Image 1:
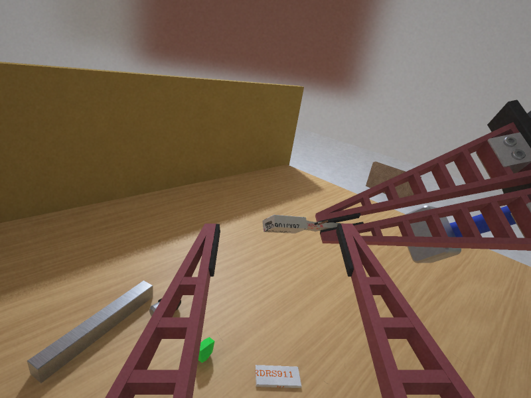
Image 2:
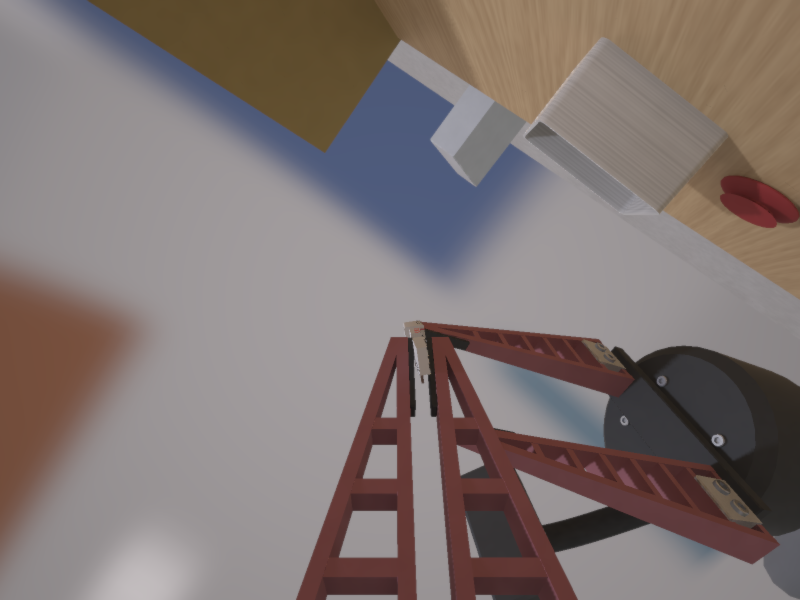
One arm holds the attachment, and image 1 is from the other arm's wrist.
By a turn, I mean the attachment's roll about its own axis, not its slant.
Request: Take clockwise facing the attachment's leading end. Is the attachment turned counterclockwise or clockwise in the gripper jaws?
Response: clockwise
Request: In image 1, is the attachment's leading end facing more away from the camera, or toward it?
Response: toward
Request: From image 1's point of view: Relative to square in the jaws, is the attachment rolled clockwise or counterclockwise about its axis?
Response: clockwise
